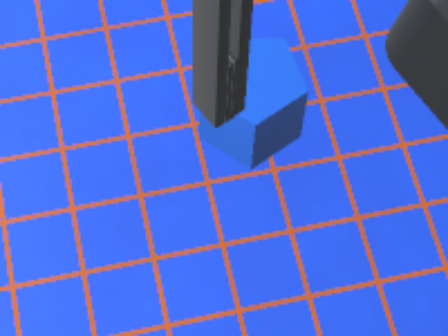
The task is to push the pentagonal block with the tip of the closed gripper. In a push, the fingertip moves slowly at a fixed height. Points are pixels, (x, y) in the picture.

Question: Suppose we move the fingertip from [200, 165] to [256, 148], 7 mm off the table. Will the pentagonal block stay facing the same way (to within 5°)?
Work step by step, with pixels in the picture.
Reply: In the picture, it goes mostly right.
The center of mass is at [251, 100]. Projected to the push's height, it's at [250, 115].
The push's line passes below the center of mass.
Pushing right, below the center of mass, turns it counterclockwise.
Answer: No.
